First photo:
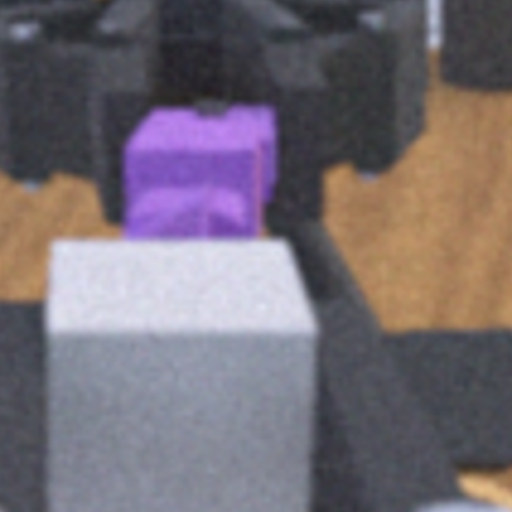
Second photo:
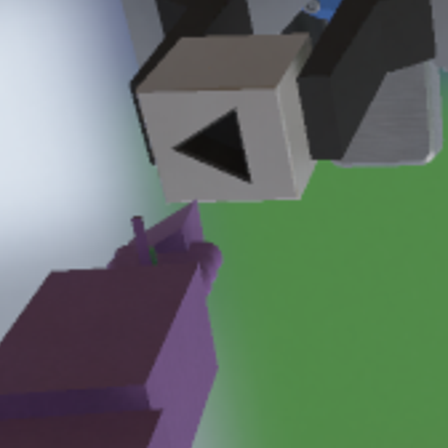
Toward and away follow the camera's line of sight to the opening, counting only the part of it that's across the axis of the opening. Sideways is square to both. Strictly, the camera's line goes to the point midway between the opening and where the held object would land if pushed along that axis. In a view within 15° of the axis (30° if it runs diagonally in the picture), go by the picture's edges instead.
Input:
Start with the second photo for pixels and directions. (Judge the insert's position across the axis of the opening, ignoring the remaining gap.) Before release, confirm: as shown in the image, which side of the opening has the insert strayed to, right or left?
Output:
Right
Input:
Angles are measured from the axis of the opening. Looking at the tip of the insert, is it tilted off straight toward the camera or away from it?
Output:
Away
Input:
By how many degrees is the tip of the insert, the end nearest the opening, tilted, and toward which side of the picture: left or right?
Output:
2° to the left
